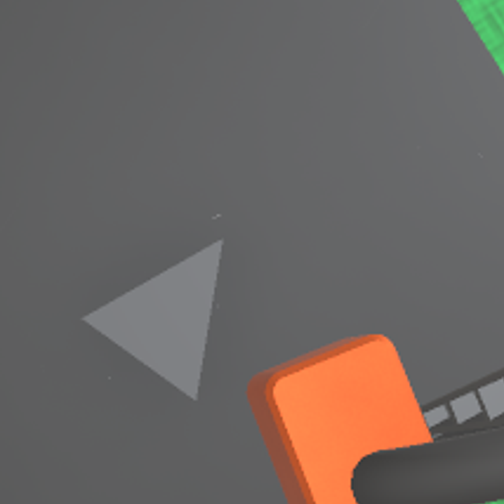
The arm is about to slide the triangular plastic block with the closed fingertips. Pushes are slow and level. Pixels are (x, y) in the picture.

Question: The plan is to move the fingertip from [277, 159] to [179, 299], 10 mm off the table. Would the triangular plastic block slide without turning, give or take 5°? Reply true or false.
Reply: true

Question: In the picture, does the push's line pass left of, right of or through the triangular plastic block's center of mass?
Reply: Through it

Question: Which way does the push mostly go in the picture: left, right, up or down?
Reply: down
